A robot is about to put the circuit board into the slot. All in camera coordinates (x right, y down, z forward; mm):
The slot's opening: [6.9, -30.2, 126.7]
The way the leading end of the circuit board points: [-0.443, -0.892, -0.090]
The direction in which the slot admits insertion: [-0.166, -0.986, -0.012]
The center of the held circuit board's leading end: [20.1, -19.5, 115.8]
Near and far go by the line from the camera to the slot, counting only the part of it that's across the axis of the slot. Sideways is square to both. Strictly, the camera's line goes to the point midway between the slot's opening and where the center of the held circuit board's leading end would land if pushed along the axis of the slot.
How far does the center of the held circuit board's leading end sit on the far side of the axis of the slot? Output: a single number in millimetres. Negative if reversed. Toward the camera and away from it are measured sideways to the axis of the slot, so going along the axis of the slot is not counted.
-9.3
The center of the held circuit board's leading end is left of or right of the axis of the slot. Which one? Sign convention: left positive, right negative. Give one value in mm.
-12.7
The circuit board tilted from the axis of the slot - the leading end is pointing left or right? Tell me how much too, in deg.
Left, 16°
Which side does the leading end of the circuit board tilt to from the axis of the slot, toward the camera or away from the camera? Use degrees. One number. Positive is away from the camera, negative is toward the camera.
-7
